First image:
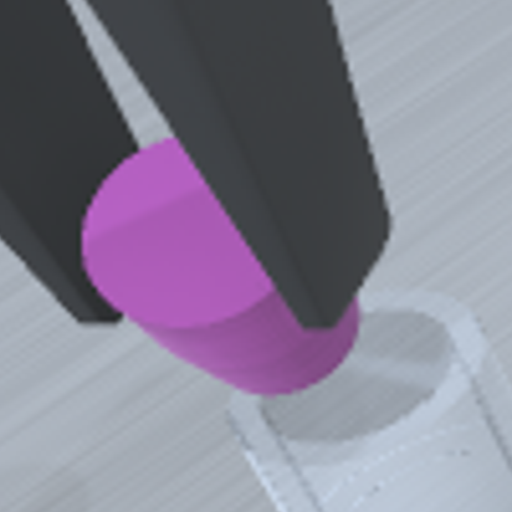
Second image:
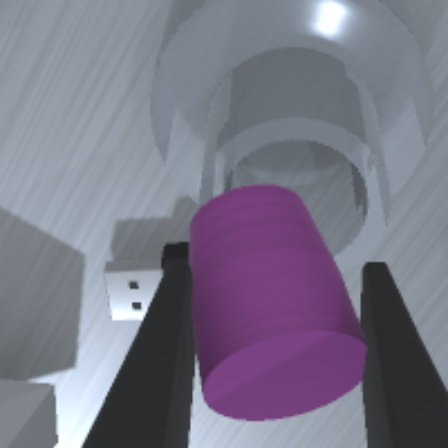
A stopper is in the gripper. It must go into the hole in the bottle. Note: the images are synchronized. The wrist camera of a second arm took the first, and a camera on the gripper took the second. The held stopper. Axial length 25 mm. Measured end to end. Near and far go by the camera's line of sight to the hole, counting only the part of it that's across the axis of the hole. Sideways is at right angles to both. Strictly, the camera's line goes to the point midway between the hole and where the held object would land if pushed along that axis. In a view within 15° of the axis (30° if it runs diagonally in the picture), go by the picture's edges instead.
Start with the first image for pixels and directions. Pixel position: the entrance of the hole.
[356, 374]

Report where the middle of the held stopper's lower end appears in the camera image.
[281, 324]

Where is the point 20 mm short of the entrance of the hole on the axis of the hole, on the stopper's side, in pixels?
[281, 236]

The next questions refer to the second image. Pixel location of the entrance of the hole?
[295, 205]

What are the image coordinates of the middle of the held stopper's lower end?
[248, 223]

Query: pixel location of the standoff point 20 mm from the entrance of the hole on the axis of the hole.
[297, 283]

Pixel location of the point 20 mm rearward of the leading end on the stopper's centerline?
[279, 346]

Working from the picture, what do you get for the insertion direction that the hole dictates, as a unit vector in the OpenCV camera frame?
[0.00, -0.53, 0.85]

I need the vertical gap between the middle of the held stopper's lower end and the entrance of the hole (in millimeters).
6.5 mm

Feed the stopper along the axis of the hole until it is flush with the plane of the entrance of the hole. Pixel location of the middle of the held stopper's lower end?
[249, 200]

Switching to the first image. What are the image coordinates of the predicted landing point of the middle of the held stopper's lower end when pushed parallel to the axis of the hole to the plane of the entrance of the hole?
[305, 367]

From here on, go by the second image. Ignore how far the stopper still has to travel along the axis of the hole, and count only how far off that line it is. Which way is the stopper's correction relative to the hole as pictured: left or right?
Right

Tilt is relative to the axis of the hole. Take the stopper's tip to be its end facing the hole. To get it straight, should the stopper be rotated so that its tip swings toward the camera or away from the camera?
Away from the camera

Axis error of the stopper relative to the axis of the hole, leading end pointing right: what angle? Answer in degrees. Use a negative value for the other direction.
-12.3

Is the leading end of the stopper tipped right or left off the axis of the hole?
Left

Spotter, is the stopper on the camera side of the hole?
Yes

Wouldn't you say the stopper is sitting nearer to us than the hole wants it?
Yes
